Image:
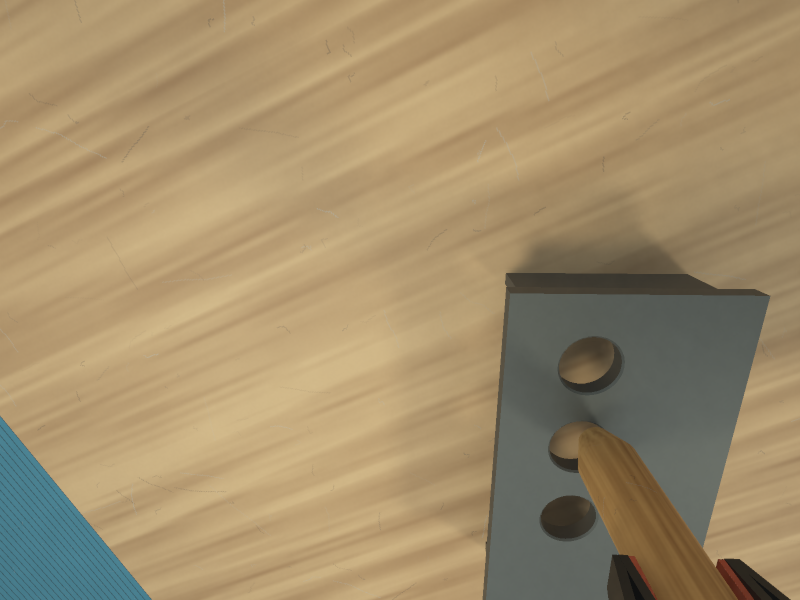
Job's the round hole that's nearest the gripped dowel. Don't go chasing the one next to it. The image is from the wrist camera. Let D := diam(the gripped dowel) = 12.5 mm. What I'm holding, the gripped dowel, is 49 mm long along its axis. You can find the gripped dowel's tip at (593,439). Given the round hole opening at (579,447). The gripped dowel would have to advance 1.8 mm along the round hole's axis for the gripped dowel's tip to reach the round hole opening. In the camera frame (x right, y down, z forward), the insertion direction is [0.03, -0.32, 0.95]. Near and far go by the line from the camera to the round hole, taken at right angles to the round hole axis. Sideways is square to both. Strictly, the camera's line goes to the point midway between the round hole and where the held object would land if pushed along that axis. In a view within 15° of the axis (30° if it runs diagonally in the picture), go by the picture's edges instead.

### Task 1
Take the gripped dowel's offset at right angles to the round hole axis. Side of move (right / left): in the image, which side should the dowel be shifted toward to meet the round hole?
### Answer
Left
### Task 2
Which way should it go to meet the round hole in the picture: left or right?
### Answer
Left
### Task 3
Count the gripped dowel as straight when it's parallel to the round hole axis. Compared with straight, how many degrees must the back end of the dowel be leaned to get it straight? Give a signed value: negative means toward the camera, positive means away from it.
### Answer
-5°
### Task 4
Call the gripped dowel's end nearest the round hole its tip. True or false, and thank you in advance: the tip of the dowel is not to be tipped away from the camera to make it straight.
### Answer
False
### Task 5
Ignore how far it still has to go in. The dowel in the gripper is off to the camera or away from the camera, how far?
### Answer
To the camera, 2 mm.
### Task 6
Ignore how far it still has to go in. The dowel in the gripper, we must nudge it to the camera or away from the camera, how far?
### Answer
Away from the camera, 2 mm.
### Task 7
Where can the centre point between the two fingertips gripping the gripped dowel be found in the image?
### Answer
(671,573)
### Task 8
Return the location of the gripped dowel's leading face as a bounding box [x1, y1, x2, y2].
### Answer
[578, 427, 608, 451]
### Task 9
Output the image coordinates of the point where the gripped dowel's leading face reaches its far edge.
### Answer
(599,449)
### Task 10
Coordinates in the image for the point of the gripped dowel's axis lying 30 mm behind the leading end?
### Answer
(663,559)
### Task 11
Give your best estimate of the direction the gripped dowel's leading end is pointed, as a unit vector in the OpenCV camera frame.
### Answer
[-0.01, -0.40, 0.92]
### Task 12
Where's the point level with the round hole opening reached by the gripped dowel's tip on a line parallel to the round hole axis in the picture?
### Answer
(590,434)
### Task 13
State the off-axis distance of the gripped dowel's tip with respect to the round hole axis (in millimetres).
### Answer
4 mm
